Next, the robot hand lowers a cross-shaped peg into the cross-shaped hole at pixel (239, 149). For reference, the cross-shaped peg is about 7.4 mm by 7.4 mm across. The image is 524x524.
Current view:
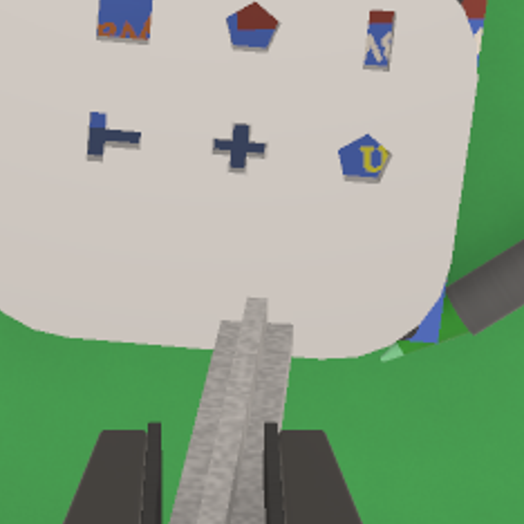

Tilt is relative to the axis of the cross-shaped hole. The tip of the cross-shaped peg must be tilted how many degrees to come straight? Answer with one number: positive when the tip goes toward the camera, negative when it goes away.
+4.8°
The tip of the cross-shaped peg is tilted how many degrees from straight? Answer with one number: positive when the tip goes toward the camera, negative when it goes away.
-4.8°
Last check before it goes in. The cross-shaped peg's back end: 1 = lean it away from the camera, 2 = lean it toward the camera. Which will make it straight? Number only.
1
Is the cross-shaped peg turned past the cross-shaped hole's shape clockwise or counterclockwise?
counterclockwise
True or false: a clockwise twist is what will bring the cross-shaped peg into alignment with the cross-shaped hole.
True
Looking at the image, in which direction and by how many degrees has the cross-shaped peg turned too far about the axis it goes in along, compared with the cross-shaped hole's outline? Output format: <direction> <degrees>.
counterclockwise 5.4
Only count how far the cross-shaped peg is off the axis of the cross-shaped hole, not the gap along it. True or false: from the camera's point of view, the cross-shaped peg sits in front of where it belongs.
True
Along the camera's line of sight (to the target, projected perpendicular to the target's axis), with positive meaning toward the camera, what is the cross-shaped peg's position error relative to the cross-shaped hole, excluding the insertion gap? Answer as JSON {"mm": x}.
{"mm": 6.8}
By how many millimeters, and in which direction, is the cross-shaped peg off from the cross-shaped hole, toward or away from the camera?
6.8 mm toward the camera
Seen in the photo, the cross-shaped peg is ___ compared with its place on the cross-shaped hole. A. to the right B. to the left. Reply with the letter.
A
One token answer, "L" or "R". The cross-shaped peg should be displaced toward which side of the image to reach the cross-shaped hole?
L
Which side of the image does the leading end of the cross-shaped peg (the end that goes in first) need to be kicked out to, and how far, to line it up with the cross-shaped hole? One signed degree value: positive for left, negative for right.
6.4°
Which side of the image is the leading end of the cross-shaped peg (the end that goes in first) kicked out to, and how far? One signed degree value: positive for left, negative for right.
-6.4°
